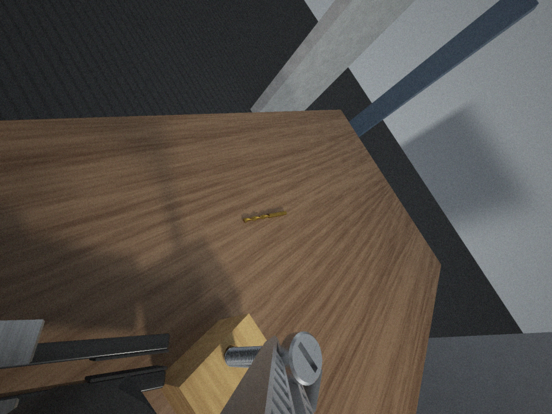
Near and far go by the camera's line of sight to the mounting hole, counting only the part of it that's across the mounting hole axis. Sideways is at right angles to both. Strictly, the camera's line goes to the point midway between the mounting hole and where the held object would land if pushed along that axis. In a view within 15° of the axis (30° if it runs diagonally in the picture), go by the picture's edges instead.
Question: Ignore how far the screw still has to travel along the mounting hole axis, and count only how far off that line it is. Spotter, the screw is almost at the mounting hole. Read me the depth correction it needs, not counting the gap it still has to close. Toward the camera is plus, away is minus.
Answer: -1.2 mm
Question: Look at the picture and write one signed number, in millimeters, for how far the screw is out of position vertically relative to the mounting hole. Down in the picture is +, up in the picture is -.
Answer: +1.3 mm
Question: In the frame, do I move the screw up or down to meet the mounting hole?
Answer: up
